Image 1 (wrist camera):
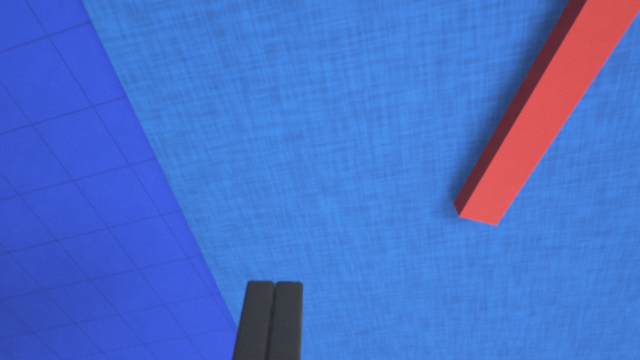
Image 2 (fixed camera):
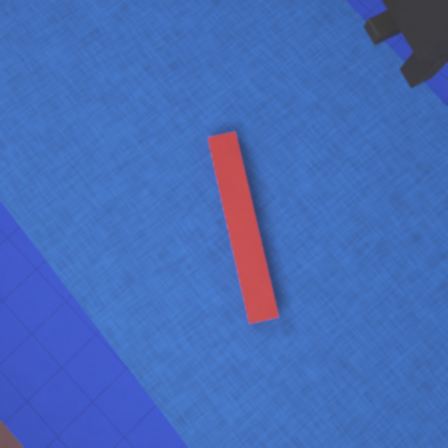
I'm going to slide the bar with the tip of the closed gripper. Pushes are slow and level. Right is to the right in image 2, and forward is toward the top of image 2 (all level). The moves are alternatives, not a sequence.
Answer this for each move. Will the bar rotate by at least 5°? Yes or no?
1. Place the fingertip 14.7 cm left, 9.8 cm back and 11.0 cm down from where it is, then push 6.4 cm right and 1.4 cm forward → Yes
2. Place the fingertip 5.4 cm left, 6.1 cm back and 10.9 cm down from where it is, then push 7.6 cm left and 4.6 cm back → Yes
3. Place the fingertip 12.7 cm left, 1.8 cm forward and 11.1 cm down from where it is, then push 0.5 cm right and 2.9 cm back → No
